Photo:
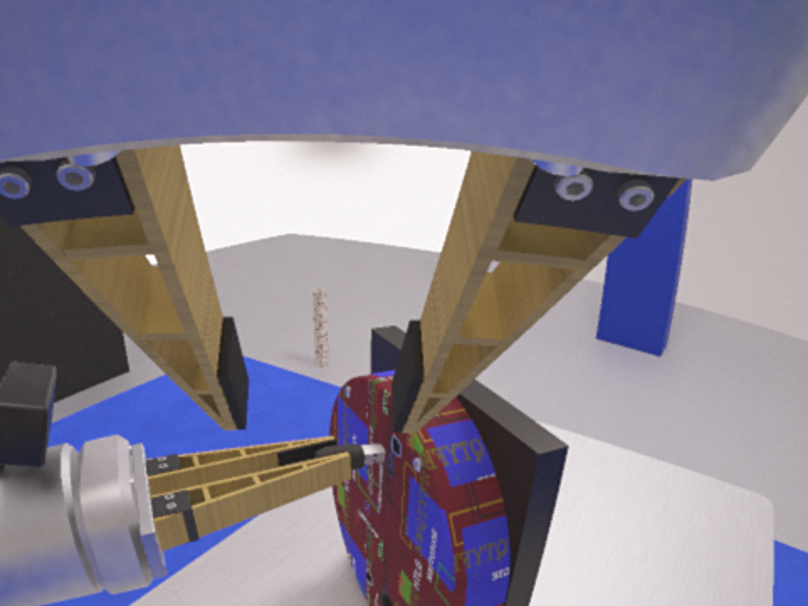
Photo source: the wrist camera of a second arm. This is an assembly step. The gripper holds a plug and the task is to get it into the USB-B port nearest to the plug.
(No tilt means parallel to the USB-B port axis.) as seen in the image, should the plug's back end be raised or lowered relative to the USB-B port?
it should be lowered.
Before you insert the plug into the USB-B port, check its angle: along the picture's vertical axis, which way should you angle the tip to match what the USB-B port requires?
Up
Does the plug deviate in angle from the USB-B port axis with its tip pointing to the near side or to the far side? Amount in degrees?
Hard to tell from this view: somewhere between 2° to the near side and 26° to the far side. A closer look or another angle would help.
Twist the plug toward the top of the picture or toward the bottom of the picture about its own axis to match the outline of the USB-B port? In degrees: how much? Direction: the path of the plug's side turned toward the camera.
Unclear from this view: somewhere between 18° up and 32° down. A closer look or another angle would help.
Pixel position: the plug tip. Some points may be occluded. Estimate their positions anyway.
(382, 453)
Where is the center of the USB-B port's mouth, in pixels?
(396, 446)
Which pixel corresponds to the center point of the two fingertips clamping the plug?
(341, 456)
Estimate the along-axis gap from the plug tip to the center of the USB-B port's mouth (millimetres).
10.1 mm
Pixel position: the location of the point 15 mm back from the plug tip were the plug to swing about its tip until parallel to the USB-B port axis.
(354, 459)
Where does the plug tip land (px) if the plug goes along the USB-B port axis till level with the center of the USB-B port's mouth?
(399, 449)
